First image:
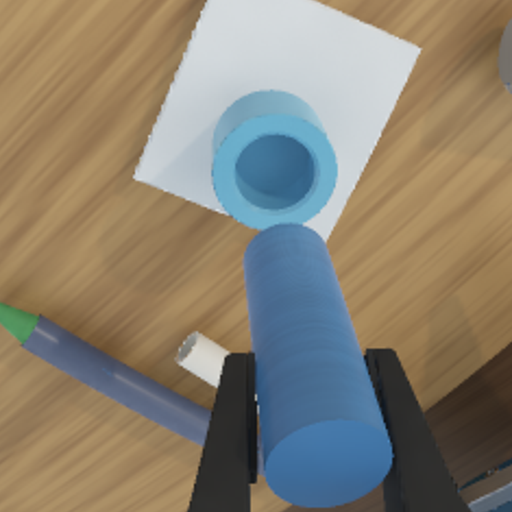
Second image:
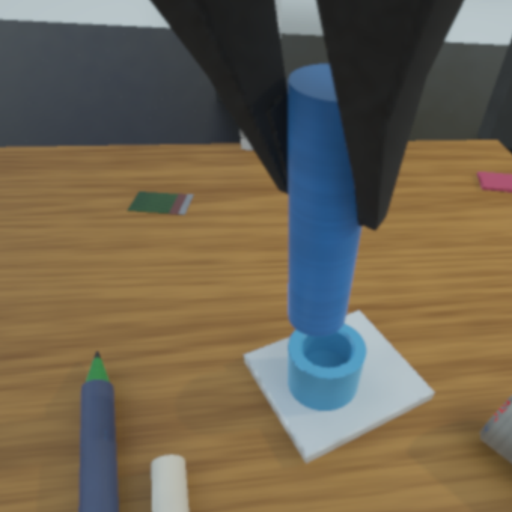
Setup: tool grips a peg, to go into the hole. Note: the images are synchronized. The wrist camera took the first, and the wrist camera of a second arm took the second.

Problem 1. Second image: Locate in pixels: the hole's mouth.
[327, 346]

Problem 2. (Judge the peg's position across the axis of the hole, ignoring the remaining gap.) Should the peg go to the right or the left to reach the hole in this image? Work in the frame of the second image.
The right

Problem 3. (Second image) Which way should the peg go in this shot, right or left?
It should go right.

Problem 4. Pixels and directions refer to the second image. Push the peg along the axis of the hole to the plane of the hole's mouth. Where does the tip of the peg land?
[312, 363]

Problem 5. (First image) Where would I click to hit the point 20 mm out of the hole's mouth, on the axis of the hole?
[281, 208]

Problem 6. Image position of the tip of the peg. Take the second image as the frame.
[316, 314]

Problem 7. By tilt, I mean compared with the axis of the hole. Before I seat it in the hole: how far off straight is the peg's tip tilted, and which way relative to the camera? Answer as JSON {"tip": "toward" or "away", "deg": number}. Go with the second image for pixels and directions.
{"tip": "away", "deg": 2}

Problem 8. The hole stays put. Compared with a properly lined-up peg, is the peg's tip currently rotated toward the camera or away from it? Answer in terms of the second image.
The tip is rotated 2° away from the camera.

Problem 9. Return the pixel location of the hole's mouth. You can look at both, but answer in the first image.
[275, 174]

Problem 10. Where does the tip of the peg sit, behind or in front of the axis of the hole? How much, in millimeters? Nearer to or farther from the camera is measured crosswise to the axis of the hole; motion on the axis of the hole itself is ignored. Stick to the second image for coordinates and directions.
9 mm in front

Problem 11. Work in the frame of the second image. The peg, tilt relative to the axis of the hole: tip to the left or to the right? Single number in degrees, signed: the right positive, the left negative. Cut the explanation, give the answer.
0

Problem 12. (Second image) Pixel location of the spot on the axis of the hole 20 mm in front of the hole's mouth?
[332, 306]

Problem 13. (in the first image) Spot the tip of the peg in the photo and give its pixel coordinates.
[286, 261]

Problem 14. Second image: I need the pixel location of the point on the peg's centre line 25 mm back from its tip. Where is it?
[322, 247]

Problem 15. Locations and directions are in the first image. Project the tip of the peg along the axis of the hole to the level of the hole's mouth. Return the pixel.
[277, 214]
